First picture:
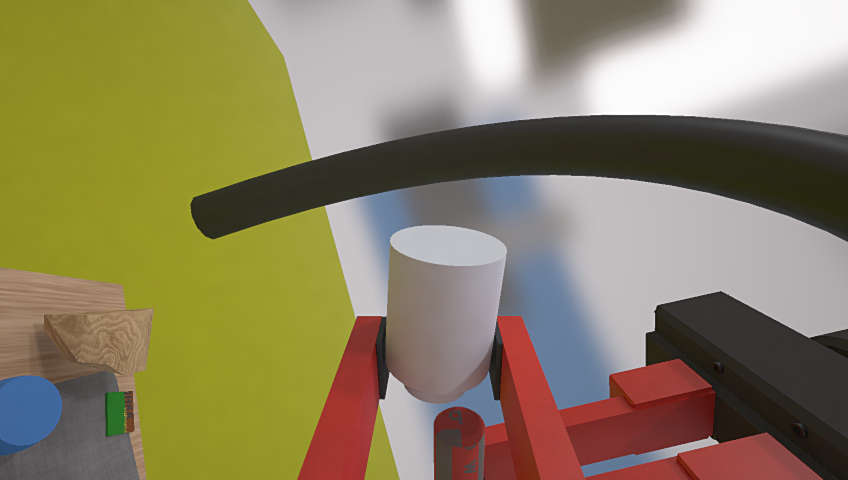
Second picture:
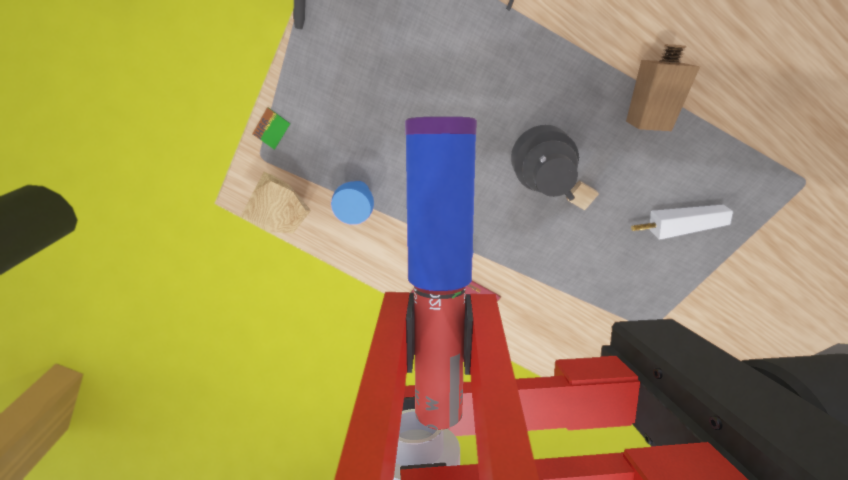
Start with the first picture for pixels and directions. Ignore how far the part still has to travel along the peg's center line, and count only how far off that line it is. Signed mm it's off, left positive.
9 mm
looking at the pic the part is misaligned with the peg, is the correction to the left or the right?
to the right
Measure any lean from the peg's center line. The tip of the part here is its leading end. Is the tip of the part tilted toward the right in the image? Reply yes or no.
no
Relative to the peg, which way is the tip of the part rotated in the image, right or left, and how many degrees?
Left, 5 degrees
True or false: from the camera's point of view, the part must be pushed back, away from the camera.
False
